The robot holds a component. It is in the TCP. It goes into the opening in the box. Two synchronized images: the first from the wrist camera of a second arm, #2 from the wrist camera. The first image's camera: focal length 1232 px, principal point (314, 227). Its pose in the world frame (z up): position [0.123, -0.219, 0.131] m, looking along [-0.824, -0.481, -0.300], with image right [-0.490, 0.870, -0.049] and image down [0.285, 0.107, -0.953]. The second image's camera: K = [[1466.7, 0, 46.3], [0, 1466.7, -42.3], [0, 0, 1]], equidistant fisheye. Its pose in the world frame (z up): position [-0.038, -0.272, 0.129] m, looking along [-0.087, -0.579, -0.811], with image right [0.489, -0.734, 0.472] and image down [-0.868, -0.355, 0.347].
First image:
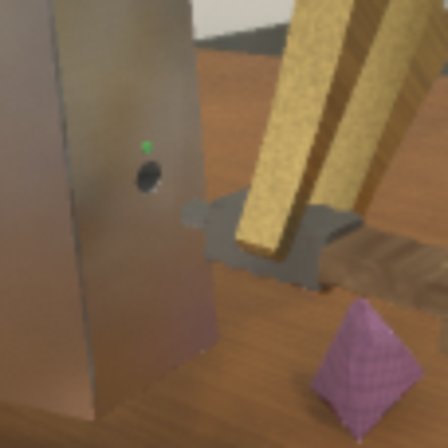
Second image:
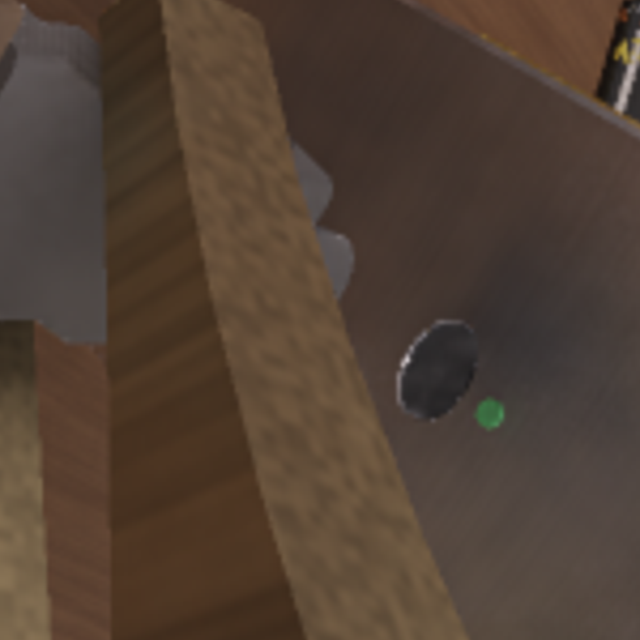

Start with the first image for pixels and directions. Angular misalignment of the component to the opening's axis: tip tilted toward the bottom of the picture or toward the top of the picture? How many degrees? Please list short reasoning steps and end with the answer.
Tip at (190, 211)
50 mm back along its center line: (434, 279)
If it were straight, that would be at (435, 241)
The difference has a component of 37.5 px toward the bottom of the picture
At about 5.91 px/mm, that's 37.5 / 5.91 = 6.3 mm
Its tail end leans asin(6.3 / 50) = 7° that way, so its tip points toward the top of the picture
So: 7° up

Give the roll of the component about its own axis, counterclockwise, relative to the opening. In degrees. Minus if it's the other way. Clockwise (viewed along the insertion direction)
-4

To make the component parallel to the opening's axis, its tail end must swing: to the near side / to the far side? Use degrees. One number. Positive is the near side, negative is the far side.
3

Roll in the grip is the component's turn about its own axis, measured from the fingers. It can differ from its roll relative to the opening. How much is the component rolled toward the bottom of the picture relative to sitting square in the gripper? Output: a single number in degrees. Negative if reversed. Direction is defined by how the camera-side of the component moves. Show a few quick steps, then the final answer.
Across its tip, its midline runs from (189, 224) to (191, 199)
Square in the fingers, that would run from (185, 224) to (195, 199)
So it's rolled about 31° toward the bottom of the picture
So: 31

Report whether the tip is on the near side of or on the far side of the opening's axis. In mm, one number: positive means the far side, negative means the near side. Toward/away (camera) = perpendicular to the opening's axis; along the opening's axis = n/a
-0.4
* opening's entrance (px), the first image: (149, 177)
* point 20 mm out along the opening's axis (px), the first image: (236, 186)
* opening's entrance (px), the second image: (437, 370)
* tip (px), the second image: (322, 280)
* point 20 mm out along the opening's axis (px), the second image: (263, 321)
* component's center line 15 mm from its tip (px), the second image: (158, 217)
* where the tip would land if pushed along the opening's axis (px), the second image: (409, 308)
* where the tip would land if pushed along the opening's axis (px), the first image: (144, 206)

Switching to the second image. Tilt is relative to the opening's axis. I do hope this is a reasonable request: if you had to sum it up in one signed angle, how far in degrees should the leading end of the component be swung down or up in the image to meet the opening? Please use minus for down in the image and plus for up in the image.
+2°
